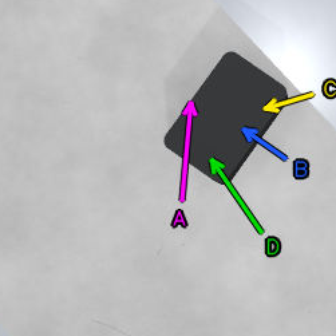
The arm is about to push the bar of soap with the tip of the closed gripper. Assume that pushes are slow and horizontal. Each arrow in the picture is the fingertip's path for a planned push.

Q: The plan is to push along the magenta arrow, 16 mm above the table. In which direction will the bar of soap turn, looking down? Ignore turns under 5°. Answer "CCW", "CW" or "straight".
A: CW
